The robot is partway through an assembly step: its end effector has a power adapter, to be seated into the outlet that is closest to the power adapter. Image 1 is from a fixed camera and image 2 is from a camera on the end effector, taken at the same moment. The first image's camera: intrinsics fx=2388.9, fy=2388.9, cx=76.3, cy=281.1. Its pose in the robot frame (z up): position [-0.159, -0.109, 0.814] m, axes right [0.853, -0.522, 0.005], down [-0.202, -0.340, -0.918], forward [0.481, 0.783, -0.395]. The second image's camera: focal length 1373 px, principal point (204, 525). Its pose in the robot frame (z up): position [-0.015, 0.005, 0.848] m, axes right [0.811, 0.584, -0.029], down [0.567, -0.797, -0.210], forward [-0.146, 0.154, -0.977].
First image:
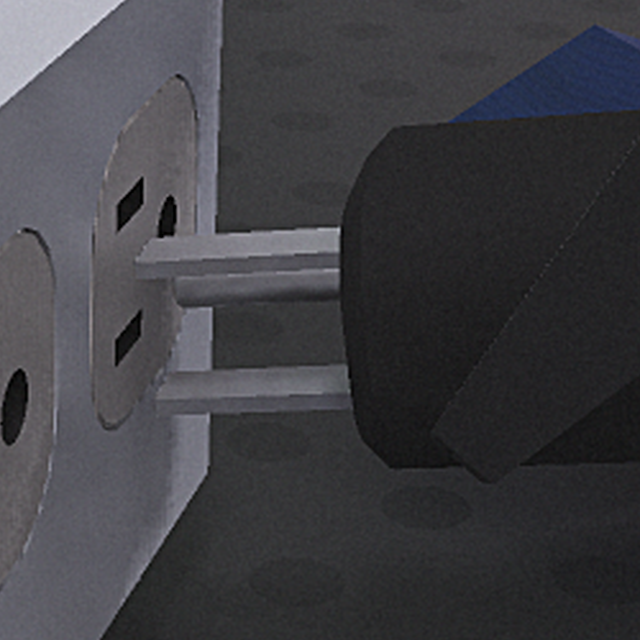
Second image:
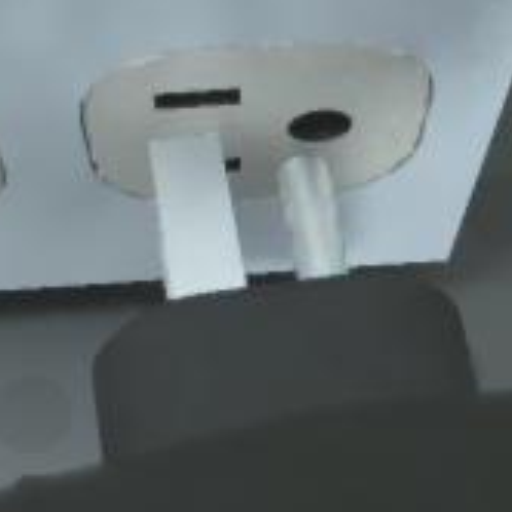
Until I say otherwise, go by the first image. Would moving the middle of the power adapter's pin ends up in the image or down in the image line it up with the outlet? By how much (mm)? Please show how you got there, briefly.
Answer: Tip at (162, 305), outlet at (147, 251)
Gap along the axis ≈ 2.0 mm
Pushed straight in, it lands at (140, 302)
Its miss has a component of 52.0 px down in the image
Scale that way ≈ 11.18 px/mm
Offset = 52.0 / 11.18 = 4.7 mm
Final answer: 4.7 mm up
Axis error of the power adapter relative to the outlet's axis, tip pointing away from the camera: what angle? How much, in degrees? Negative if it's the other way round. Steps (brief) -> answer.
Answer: If it were straight, the power adapter would be seen about 75° from end-on
It's seen about 75° from end-on
Its back end leans 75 - 75 = 0°
Final answer: 0
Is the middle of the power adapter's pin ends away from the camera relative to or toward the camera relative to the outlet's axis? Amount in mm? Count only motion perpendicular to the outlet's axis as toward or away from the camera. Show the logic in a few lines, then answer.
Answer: The first image: tip at (162, 305), outlet at (147, 251)
The second image: tip at (239, 174), outlet at (255, 130)
Let g be the gap along the axis, d the offset away from the first image's camera, and s the offset downward in the first image
s ≈ 4.7 mm
In the first image it looks 2.0 mm out along the axis: 0.96 g + 0.28 d = 2.0
In the second image it looks -1.8 mm across the axis (right is positive): 0.89 d - 0.45 s = -1.8
Solving: g = 2.0 mm, d = 0.4 mm
Final answer: 0.4 mm away
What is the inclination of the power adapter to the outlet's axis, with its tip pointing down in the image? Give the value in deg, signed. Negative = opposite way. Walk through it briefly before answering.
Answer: Tip at (162, 305)
30 mm back along its center line: (501, 288)
If it were straight, that would be at (497, 354)
The difference has a component of 65.5 px up in the image
At about 11.69 px/mm, that's 65.5 / 11.69 = 5.6 mm
Its back end leans asin(5.6 / 30) = 11° that way, so its tip points down in the image
Final answer: 11
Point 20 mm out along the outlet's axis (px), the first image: (366, 281)
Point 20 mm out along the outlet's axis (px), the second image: (271, 337)
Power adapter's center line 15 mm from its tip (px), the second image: (264, 311)
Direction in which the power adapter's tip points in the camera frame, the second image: [-0.14, -0.92, 0.37]
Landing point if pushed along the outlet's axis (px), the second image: (238, 154)
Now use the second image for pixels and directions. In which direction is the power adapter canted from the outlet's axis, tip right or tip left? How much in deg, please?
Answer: 5° left
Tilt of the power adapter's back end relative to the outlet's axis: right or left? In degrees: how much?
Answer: 5° right
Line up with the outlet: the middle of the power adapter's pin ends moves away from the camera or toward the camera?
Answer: Toward
